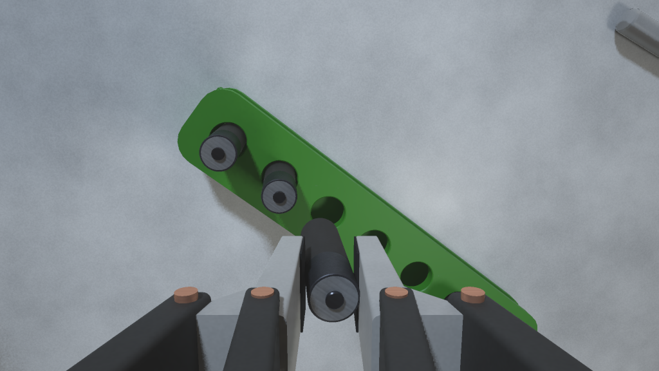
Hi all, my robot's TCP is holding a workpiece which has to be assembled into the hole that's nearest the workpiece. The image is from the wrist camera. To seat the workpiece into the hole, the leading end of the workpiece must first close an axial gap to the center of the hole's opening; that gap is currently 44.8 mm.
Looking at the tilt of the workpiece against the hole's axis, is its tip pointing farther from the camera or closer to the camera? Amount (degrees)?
Farther, 1 deg
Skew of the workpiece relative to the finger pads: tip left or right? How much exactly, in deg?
Left, 6 deg
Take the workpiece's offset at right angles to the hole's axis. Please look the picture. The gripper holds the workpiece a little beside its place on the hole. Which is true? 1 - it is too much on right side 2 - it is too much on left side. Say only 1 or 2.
2
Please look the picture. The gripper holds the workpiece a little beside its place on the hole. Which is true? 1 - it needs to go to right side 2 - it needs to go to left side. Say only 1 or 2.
1
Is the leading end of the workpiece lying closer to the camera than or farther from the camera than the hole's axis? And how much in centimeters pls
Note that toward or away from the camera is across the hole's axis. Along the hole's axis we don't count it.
Closer, 0.74 cm
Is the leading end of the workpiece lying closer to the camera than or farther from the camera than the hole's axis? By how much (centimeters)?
Closer, 0.74 cm
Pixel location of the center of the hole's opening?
(328, 213)
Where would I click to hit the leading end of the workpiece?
(319, 235)
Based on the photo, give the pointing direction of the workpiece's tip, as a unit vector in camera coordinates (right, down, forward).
[-0.10, -0.22, 0.97]
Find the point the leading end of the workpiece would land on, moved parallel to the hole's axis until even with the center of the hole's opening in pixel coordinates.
(311, 202)
